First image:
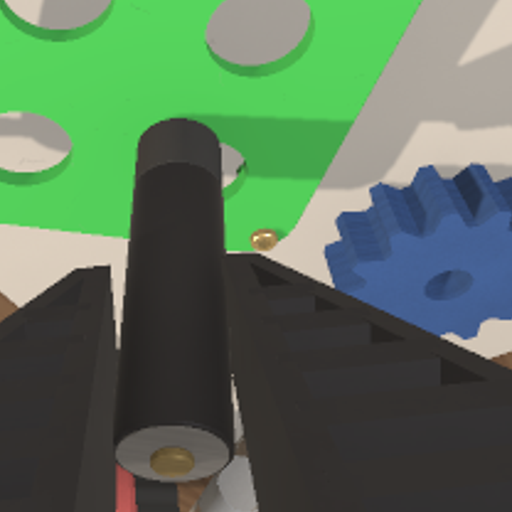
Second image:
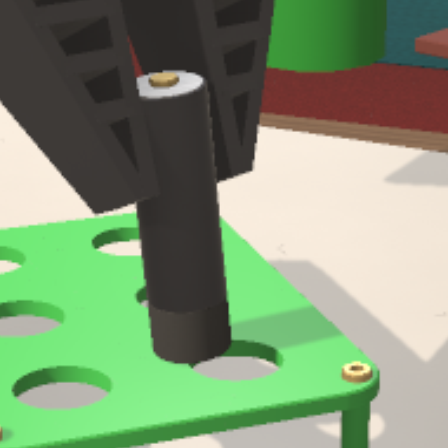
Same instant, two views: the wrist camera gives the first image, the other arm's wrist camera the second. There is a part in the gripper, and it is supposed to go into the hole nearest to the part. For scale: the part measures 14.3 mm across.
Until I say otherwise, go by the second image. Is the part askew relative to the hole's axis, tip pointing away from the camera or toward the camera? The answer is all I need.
away
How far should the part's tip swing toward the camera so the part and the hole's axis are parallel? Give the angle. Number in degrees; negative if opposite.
+3.2
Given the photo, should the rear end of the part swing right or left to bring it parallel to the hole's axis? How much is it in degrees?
right, 4.7°
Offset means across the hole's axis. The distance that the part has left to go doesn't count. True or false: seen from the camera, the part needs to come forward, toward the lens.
True
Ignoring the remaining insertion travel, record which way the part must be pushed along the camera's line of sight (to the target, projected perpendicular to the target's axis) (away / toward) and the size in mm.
Toward, 4.2 mm
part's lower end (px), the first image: [179, 148]
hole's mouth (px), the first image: [200, 175]
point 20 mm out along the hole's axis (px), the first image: [213, 269]
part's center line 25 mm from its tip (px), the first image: [176, 270]
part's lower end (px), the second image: [192, 346]
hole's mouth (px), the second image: [235, 359]
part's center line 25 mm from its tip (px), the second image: [178, 220]
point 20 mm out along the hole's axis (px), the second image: [235, 255]
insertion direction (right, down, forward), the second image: [0.00, 0.93, 0.37]
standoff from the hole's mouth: 0.8 mm
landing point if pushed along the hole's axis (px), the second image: [192, 350]
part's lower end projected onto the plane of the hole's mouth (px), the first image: [178, 144]
